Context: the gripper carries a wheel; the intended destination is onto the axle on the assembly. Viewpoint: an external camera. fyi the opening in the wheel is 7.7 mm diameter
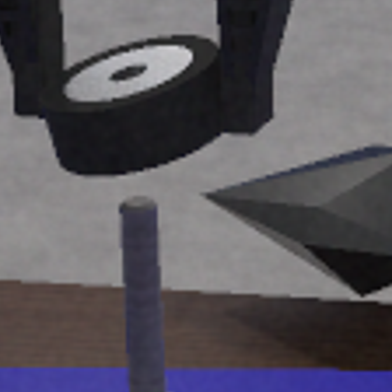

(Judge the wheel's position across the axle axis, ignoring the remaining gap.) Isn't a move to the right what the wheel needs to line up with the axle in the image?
No

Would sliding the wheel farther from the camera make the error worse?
No

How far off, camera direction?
4 mm too close to the camera.

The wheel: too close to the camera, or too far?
Too close

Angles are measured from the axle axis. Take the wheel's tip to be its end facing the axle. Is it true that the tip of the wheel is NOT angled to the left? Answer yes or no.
yes
